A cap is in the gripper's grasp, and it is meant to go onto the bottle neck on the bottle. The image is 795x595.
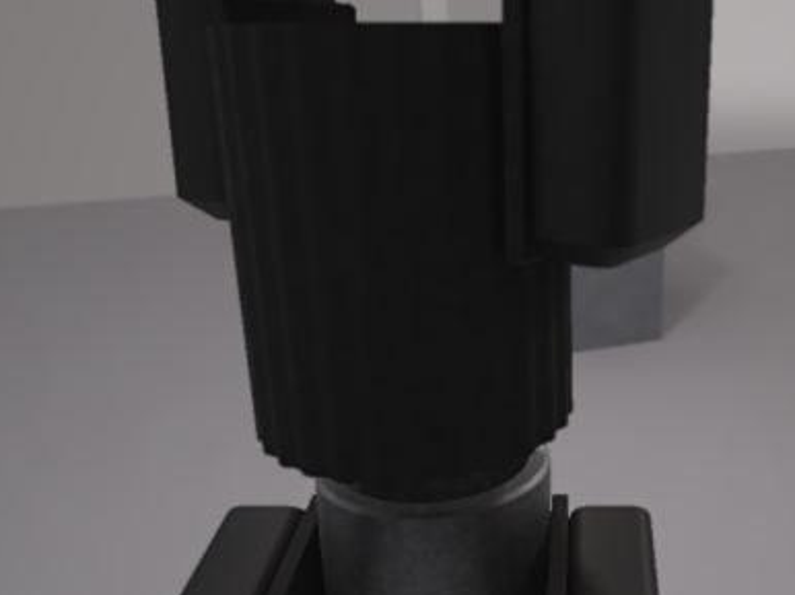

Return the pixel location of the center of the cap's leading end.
(419, 410)
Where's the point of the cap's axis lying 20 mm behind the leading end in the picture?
(403, 175)
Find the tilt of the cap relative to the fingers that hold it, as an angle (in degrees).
2
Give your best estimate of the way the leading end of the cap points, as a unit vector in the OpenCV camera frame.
[0.01, 0.96, 0.28]
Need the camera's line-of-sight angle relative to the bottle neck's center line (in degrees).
64
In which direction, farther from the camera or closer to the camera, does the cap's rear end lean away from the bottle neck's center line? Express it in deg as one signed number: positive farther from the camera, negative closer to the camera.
-1
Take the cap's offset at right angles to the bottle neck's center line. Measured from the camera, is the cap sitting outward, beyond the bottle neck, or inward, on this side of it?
Inward
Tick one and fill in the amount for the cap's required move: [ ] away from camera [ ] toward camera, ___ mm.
Away from camera, 2.8 mm
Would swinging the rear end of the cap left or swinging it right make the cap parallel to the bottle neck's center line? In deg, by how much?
1° right
